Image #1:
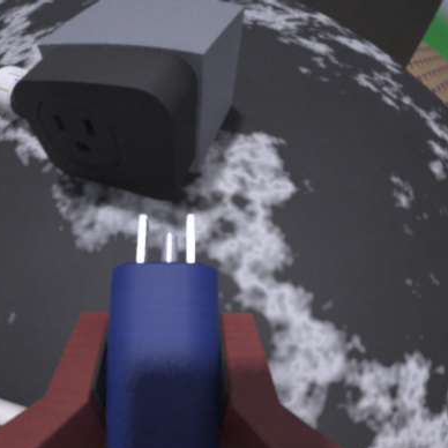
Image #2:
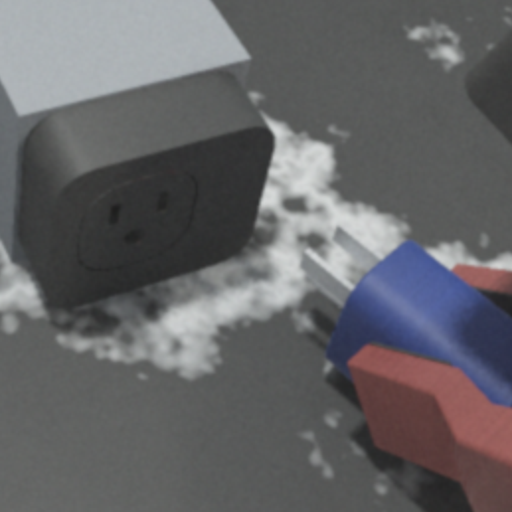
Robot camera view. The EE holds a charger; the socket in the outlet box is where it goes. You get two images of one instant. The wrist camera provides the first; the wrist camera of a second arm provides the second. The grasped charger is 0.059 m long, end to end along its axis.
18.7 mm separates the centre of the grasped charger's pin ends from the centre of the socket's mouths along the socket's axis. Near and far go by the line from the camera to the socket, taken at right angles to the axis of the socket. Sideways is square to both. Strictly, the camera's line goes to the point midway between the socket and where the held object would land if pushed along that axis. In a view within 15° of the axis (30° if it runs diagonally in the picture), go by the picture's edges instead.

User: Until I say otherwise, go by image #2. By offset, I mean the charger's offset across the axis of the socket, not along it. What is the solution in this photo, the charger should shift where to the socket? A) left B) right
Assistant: A
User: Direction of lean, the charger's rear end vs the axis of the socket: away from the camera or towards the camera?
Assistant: Away
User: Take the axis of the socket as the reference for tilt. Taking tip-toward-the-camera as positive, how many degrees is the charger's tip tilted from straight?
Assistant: 11 degrees
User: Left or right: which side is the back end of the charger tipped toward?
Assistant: Right
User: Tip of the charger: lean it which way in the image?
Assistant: Right
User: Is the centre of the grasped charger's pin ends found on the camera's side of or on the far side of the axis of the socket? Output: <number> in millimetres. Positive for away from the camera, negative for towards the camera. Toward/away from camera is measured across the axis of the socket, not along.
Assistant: 25.6
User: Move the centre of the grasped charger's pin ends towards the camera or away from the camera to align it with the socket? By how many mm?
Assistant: 25.6 mm towards
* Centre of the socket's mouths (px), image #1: [78, 136]
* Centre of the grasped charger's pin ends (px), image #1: [168, 227]
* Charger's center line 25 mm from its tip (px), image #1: [166, 312]
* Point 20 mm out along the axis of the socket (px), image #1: [46, 182]
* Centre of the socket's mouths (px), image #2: [137, 222]
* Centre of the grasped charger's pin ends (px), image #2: [315, 255]
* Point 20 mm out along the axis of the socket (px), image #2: [172, 285]
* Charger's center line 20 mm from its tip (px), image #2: [378, 308]
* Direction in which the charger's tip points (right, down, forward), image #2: [-0.69, -0.57, 0.45]
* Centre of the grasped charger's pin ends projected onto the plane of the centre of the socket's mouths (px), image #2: [279, 200]
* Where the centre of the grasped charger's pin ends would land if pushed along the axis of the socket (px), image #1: [191, 179]
